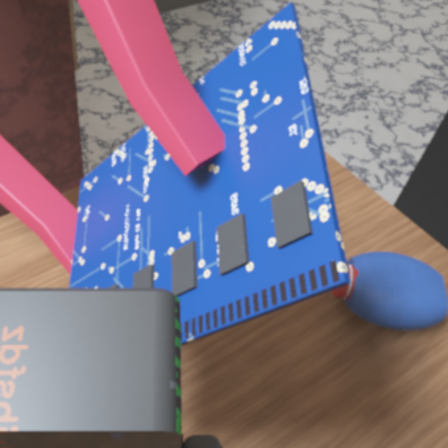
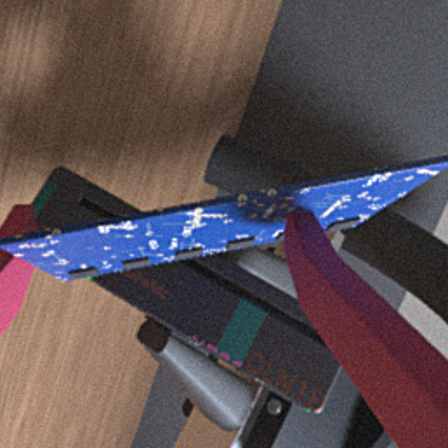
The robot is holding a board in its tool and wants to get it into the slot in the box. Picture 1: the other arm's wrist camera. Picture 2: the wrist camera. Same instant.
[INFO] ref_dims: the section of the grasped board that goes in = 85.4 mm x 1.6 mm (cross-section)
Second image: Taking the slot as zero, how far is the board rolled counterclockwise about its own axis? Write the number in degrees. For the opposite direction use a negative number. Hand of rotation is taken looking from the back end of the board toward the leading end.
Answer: 41

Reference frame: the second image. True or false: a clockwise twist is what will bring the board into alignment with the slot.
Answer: True

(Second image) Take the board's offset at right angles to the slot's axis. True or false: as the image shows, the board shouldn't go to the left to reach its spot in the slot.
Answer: False

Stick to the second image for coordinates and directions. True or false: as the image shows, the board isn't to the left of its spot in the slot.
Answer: True

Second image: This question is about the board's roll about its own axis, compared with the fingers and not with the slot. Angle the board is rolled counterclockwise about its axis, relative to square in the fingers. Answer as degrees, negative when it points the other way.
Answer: 10

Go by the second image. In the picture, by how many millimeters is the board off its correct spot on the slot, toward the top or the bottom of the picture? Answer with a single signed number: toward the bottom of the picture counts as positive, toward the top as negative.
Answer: -3.8 mm

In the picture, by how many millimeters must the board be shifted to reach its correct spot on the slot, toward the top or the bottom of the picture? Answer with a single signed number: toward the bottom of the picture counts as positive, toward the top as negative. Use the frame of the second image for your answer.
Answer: +3.8 mm
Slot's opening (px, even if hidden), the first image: (143, 388)
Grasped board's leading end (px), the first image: (166, 350)
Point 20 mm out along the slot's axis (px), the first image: (146, 295)
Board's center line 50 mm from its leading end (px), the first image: (167, 159)
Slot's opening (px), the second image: (200, 268)
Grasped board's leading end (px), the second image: (209, 251)
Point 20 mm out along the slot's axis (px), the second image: (203, 259)
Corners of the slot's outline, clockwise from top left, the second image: (86, 198), (328, 337), (325, 344), (82, 204)
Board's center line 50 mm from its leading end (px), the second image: (222, 218)
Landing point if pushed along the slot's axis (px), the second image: (207, 255)
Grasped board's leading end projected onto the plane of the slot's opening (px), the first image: (166, 388)
